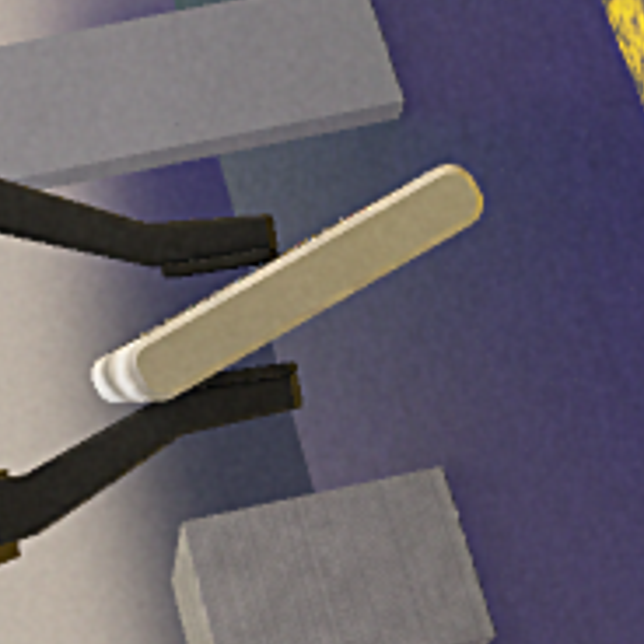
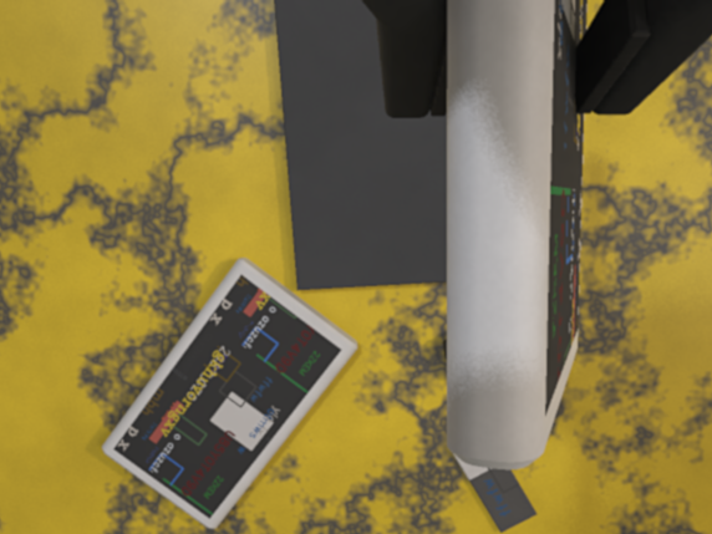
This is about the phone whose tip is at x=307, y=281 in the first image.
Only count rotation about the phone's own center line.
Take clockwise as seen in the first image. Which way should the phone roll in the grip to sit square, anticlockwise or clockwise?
Clockwise

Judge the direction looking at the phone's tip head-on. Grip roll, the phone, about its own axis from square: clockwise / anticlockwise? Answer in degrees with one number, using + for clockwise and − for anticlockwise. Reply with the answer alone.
-21.8

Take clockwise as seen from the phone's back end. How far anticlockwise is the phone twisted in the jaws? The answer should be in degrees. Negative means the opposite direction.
-21.8
